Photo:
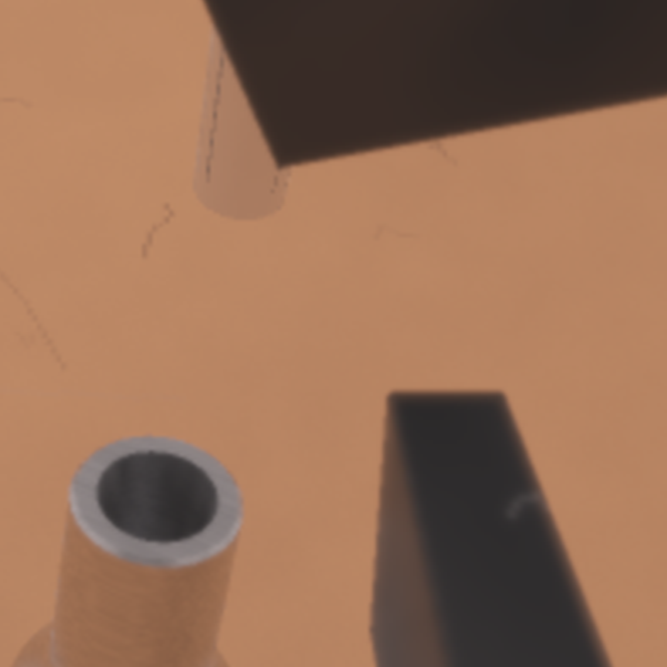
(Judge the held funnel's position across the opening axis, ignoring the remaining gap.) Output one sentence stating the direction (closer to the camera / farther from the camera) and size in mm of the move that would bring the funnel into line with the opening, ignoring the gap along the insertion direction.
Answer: Move it 2 mm closer to the camera.
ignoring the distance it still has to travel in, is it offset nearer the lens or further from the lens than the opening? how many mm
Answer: further from the lens, 2 mm
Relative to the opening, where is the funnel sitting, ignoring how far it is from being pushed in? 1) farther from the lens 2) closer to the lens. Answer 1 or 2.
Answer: 1
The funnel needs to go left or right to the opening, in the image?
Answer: Left
